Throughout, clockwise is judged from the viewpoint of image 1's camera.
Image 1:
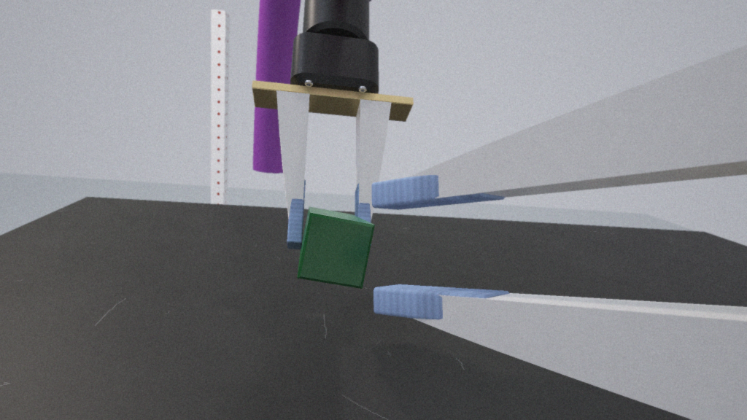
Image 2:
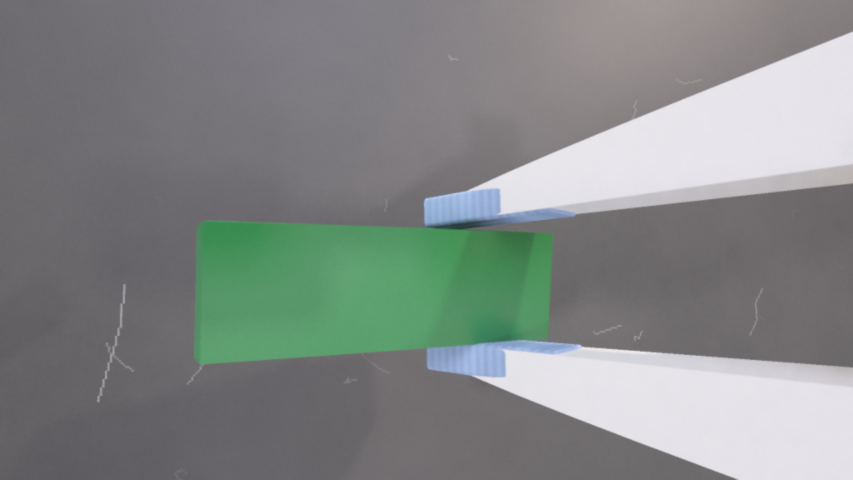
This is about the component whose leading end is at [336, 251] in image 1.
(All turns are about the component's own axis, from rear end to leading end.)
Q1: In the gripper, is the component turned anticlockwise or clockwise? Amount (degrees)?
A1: 8° clockwise
